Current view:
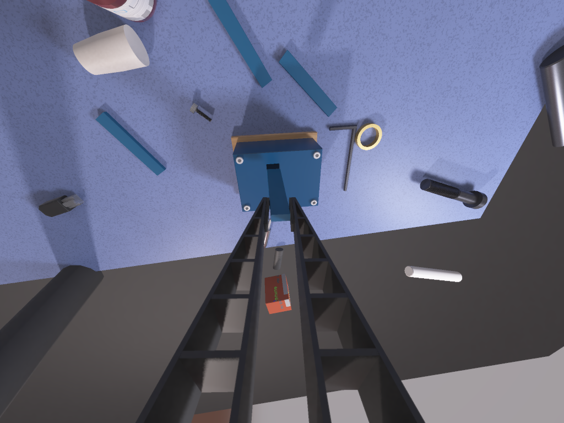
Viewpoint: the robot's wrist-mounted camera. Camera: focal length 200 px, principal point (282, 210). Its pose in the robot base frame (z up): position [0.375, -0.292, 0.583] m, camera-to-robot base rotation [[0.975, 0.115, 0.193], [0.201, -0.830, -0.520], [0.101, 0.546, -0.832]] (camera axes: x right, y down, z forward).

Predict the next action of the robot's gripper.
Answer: Twist the grasped piece 2.2 degrees counterclockwise, as seen from its tail end. Then slide it straight in.
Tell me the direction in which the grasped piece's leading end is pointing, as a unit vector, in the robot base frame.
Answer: [0.00, 0.02, -1.00]
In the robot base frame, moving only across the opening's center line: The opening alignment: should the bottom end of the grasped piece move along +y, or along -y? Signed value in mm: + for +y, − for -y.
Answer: 0.0
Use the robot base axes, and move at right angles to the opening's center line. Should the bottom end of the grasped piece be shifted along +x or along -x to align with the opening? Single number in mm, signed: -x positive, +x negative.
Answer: 0.0
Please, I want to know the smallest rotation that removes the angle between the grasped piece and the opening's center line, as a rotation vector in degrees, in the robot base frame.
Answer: [-1, 0, 0]
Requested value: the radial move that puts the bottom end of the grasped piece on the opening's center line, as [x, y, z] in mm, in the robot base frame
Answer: [0.0, 0.0, 0.0]
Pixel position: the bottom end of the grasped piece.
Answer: (273, 171)
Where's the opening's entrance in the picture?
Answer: (272, 166)
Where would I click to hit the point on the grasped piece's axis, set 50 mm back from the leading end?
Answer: (278, 200)
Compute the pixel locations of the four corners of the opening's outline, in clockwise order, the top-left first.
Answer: (266, 164), (279, 163), (279, 168), (266, 169)
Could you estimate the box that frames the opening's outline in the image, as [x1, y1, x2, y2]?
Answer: [266, 163, 279, 169]
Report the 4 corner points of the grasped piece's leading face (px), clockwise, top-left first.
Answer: (267, 169), (280, 168), (280, 174), (267, 174)
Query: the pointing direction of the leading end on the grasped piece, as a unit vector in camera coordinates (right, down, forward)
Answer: [-0.09, -0.56, 0.82]
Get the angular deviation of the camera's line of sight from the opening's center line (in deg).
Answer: 21.1 degrees
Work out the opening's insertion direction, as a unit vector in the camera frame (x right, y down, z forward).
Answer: [-0.10, -0.55, 0.83]
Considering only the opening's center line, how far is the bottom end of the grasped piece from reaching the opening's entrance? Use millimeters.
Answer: Hard to tell from this far: about 0 to 19 mm. A closer look would help.
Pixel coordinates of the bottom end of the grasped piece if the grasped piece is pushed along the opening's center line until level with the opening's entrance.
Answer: (272, 166)
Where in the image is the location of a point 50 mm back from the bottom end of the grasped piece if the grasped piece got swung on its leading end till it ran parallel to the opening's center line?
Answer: (278, 199)
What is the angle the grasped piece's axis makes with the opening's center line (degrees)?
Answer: 1.0 degrees
